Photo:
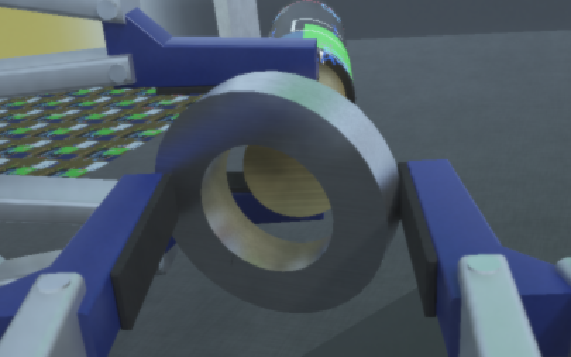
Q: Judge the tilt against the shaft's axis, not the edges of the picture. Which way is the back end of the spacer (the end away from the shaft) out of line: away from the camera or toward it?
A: Away from the camera

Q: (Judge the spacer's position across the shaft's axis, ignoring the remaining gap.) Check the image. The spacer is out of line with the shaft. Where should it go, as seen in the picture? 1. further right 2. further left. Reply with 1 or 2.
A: 1

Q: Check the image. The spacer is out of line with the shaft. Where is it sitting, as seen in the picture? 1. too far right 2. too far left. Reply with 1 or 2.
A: 2

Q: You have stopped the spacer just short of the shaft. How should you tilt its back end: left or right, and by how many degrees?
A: Right, 19.7°
